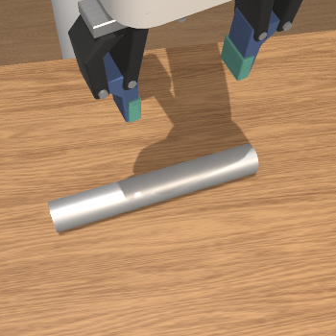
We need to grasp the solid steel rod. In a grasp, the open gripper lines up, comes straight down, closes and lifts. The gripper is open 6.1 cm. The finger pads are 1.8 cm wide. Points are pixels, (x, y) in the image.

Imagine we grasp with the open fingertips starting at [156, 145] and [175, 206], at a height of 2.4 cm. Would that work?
No
